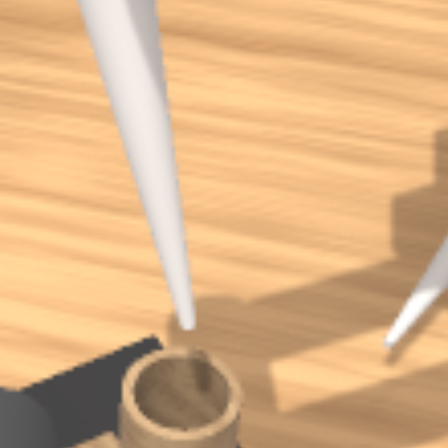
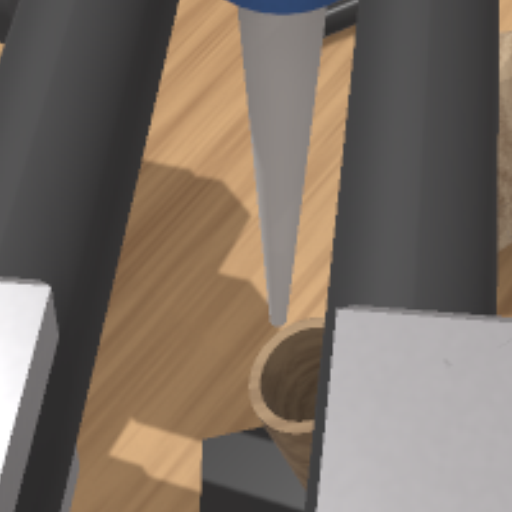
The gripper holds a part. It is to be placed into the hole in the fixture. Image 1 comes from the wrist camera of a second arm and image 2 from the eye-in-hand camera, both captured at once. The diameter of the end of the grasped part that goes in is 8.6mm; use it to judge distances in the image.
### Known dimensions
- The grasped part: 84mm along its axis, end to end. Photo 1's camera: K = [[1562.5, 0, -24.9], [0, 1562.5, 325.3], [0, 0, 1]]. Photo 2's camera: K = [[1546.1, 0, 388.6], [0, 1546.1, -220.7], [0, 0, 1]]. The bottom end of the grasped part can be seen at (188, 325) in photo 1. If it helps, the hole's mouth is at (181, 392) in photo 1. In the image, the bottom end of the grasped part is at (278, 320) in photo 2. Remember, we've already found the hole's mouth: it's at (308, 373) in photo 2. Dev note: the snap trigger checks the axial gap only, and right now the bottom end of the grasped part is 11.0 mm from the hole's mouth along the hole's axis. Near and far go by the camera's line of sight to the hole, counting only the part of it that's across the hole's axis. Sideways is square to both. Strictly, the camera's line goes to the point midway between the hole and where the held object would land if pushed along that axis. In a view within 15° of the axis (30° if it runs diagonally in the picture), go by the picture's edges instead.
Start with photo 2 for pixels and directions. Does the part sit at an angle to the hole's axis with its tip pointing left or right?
left

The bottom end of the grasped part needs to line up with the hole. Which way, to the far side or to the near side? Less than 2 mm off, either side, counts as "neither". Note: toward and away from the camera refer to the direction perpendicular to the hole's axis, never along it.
neither
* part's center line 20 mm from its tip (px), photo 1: (153, 164)
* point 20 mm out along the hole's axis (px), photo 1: (191, 270)
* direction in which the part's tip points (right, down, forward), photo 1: [0.25, 0.82, 0.52]
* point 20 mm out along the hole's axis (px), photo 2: (247, 268)
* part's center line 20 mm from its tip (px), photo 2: (279, 185)
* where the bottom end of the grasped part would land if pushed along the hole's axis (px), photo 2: (310, 375)
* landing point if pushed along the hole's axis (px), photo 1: (183, 389)

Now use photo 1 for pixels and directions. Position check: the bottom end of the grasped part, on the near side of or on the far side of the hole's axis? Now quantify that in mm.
0.4 mm to the far side

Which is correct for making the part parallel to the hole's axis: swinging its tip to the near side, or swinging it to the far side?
far side

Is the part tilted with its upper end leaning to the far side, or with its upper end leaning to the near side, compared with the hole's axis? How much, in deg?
14° to the far side
